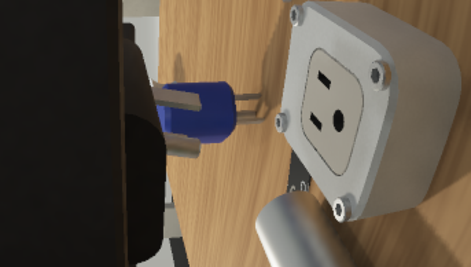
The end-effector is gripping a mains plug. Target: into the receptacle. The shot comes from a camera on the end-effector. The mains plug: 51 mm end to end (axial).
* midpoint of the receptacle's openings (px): (328,110)
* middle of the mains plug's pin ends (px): (196,135)
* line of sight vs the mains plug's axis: 78°
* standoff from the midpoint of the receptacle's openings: 36 mm
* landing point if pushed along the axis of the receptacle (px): (325,125)
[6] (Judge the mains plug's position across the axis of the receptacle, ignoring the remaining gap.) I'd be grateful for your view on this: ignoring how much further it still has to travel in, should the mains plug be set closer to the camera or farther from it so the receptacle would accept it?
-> closer
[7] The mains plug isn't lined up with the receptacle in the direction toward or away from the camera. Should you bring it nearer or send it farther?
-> Nearer
